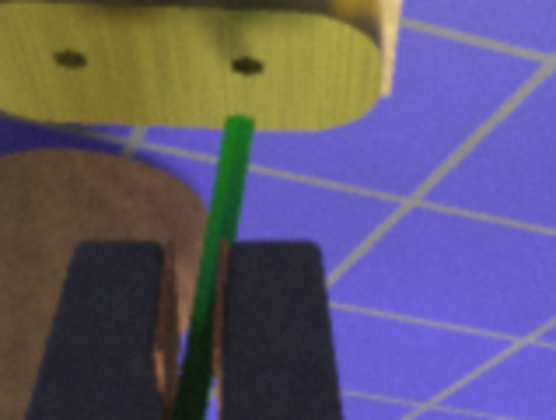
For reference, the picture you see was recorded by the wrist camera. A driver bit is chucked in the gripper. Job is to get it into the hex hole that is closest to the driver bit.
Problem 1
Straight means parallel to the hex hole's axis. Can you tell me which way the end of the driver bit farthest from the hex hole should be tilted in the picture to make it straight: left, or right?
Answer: Right
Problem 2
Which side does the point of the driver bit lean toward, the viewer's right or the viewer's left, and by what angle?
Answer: The viewer's right, 5°
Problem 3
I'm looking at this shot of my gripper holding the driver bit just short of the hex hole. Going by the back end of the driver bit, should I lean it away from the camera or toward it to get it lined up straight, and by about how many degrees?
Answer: Away from the camera, 2°
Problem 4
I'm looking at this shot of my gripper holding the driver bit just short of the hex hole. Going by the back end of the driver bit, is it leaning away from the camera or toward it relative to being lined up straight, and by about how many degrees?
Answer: Toward the camera, 2°
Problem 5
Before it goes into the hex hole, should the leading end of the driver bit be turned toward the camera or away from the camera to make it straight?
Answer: toward
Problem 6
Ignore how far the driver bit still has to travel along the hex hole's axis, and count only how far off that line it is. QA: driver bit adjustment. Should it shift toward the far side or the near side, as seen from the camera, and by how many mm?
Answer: Near side, 1.8 mm
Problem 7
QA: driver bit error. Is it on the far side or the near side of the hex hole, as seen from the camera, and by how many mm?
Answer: Far side, 1.8 mm
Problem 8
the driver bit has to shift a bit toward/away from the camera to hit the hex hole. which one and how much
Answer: toward, 1.8 mm
